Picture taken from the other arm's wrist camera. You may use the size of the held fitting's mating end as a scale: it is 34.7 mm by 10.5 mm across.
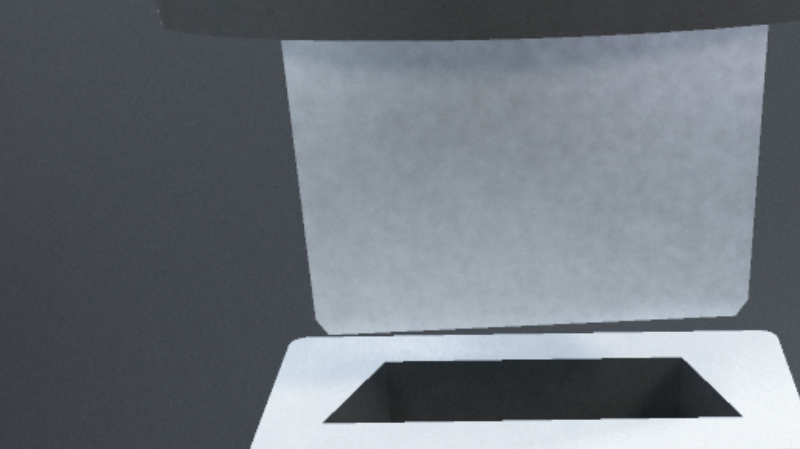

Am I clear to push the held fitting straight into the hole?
Not yet. Roll the held fitting 4 deg clockwise, as seen from its tail end. Then guide it straight in.

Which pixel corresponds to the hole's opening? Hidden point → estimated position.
(533, 388)

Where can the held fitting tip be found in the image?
(530, 299)

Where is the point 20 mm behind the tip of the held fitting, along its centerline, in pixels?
(524, 59)

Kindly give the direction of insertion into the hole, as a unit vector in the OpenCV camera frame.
[0.01, 0.85, 0.52]

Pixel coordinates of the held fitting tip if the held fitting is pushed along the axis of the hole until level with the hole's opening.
(532, 387)

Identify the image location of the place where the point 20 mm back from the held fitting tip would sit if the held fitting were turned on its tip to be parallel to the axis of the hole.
(524, 59)
